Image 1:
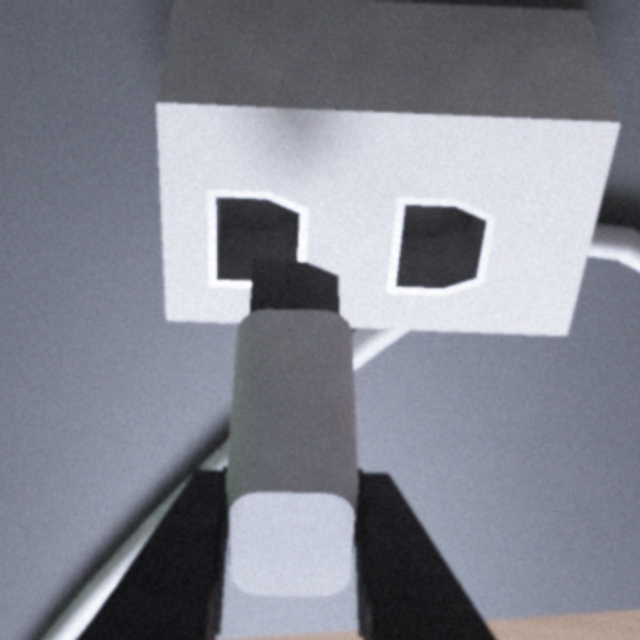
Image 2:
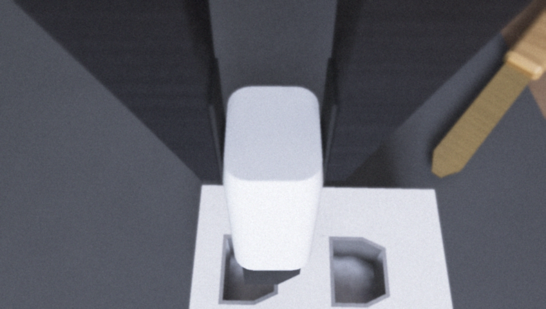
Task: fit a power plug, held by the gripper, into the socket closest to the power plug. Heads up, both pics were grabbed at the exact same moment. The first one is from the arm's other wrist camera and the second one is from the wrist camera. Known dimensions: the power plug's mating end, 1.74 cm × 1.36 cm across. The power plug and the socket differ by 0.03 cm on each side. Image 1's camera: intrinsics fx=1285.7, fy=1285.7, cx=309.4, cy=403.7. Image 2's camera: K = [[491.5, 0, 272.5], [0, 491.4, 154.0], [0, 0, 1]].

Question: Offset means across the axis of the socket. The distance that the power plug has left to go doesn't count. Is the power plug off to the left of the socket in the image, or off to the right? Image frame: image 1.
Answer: It's off to the right.

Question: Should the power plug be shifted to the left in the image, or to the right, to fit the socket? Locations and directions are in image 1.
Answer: It should be shifted to the left.

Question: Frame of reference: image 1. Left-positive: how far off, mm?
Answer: -6.5 mm

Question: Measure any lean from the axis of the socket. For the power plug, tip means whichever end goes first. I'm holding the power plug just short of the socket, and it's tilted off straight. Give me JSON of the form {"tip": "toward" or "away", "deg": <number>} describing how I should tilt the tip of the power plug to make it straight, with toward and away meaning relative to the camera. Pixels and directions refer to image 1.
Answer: {"tip": "toward", "deg": 4}

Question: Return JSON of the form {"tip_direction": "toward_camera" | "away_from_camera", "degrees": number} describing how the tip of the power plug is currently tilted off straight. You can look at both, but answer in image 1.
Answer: {"tip_direction": "away_from_camera", "degrees": 4}
